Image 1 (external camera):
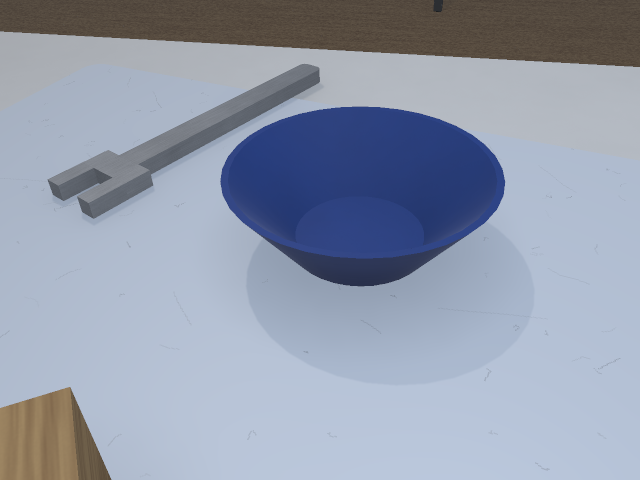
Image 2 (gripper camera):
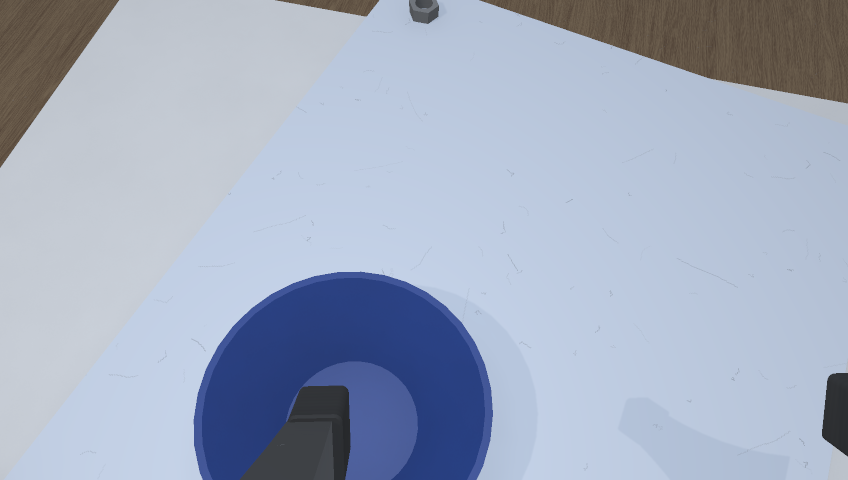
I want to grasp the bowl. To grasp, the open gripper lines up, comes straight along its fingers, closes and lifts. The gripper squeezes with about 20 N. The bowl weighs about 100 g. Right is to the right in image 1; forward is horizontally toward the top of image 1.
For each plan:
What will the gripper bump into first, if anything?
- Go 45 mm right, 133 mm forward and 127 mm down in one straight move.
Nothing
